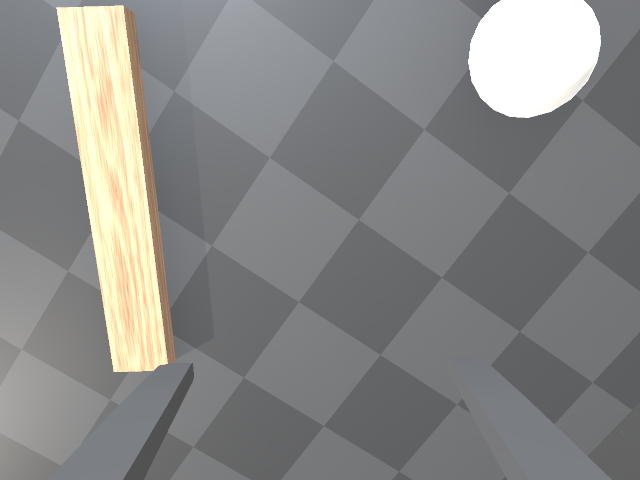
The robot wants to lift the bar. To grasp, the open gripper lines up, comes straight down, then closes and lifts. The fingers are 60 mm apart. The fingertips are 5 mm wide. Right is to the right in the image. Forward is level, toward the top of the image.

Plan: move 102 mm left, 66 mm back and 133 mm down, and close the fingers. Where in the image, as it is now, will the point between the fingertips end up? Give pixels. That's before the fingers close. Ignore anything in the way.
(140, 352)

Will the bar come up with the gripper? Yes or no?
Yes

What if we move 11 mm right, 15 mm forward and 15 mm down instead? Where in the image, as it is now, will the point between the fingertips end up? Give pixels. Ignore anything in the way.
(361, 287)

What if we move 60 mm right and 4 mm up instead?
(583, 374)

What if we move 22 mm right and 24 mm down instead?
(394, 324)
